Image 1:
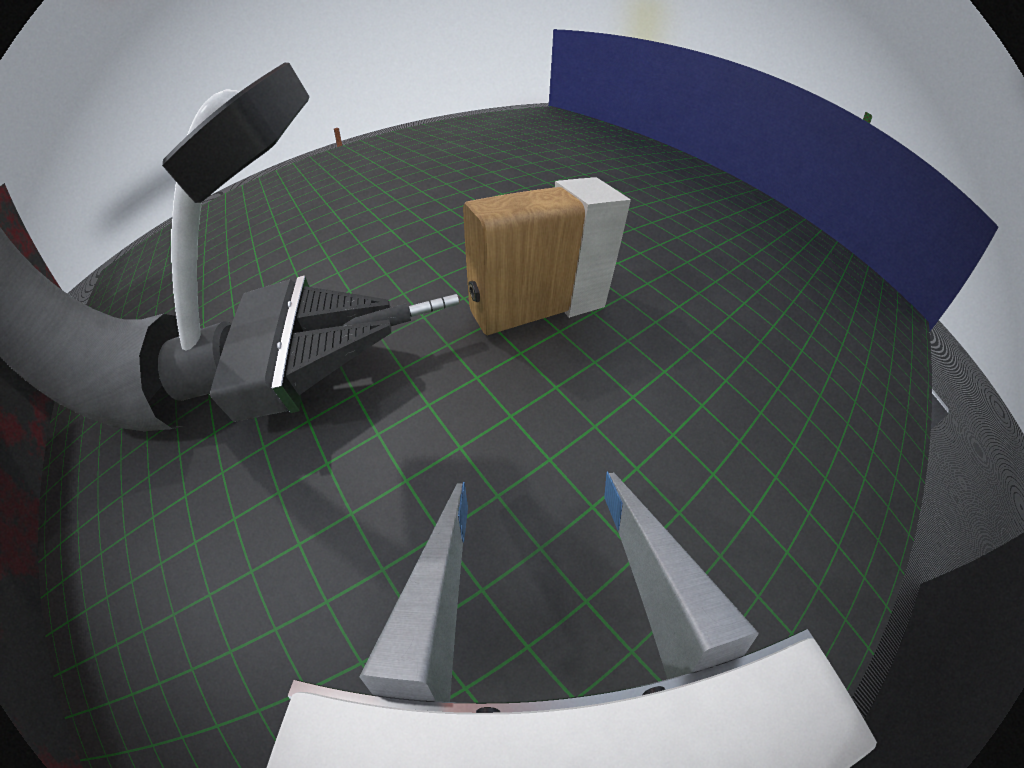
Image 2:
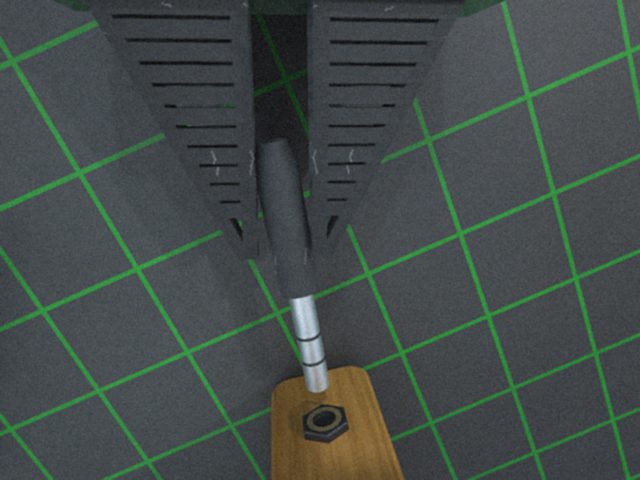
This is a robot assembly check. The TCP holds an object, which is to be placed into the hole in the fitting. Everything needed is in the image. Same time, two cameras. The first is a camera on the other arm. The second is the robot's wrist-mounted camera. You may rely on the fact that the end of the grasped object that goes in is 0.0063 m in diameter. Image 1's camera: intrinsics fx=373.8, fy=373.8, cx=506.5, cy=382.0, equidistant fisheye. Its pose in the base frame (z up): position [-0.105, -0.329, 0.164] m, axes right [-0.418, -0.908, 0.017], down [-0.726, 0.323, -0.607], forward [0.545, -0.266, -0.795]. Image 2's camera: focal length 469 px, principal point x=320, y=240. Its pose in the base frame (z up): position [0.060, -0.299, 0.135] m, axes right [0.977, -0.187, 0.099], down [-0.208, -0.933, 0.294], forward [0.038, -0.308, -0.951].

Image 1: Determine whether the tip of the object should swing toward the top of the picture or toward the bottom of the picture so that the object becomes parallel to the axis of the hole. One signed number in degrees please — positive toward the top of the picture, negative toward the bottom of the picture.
2
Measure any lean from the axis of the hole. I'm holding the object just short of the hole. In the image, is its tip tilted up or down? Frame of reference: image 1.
Down
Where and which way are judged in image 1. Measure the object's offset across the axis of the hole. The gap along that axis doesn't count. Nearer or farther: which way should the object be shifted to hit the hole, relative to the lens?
Nearer
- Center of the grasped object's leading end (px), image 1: x=458, y=299
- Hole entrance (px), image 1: x=472, y=291
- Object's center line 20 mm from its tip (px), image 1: x=425, y=307
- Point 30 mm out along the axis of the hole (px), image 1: x=422, y=306
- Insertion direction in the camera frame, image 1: [0.91, -0.32, 0.27]
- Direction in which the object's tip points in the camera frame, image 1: [0.92, -0.29, 0.27]
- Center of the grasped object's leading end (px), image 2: x=318, y=387
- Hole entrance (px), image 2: x=324, y=418
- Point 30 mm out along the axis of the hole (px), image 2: x=302, y=322
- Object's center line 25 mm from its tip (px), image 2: x=302, y=306
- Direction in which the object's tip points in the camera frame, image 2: [0.16, 0.93, 0.33]
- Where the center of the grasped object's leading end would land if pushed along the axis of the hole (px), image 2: x=324, y=412
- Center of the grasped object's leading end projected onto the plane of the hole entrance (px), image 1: x=472, y=295
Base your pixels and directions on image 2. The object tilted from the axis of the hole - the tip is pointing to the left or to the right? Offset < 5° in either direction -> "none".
none
